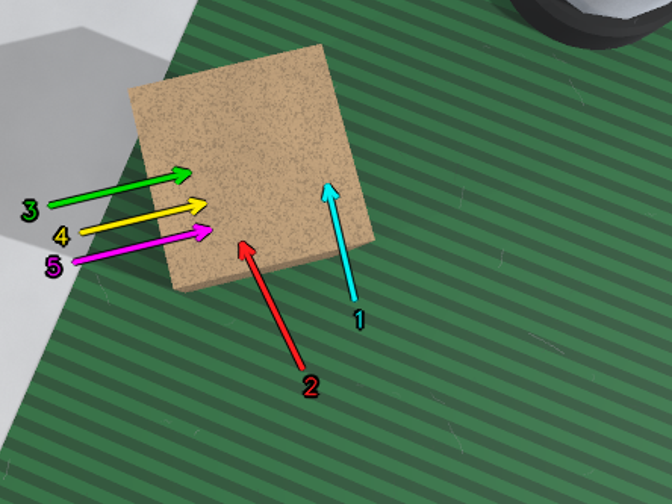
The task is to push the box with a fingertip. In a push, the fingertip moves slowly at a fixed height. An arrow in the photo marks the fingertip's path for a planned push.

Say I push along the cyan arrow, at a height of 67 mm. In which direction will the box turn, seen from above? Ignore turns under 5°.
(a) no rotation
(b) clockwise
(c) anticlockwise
c
